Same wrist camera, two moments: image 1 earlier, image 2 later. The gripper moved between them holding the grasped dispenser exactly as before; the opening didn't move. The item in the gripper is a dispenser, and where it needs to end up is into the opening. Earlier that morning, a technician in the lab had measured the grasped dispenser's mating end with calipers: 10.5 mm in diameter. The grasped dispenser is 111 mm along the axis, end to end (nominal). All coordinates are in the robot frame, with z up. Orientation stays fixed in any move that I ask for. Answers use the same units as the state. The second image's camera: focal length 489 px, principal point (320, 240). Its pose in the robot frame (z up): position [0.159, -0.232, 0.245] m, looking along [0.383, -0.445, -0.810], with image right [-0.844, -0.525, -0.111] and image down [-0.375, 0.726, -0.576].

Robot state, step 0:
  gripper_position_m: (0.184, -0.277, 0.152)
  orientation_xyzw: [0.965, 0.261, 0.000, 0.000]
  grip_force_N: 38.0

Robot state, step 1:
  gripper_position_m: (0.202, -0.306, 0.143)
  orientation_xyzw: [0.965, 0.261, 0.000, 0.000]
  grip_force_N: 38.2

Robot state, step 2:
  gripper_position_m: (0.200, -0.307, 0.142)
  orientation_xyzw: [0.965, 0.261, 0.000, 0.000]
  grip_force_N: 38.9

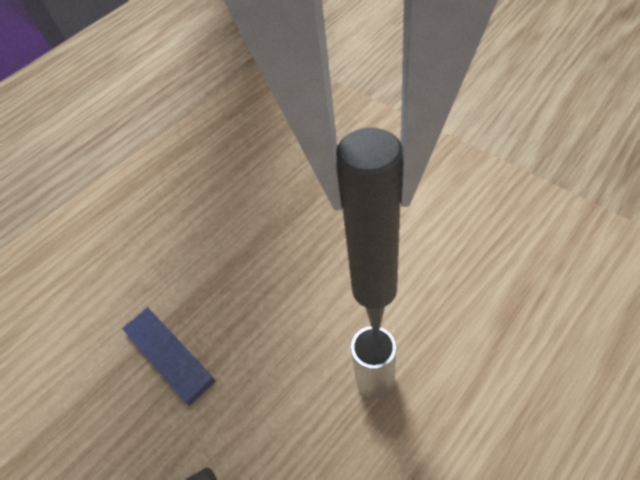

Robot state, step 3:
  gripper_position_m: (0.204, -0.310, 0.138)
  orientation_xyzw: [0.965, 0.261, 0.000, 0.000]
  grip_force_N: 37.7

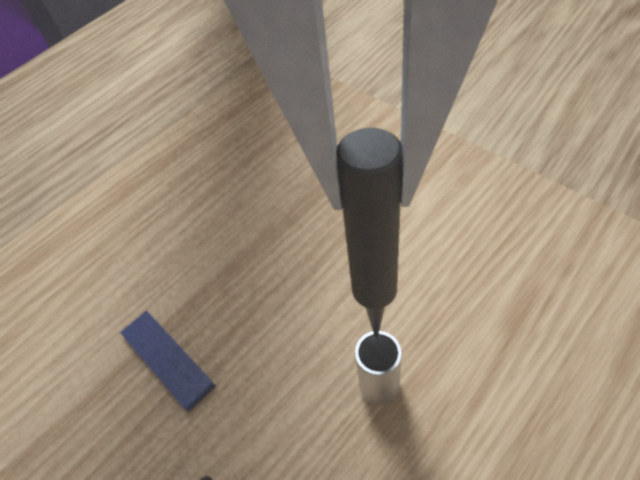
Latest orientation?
[0.965, 0.261, 0.000, 0.000]
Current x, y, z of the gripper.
(0.204, -0.310, 0.138)
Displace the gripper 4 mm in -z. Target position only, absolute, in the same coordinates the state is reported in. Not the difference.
(0.204, -0.310, 0.134)
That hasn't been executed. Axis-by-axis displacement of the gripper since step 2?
(0.004, -0.003, -0.004)
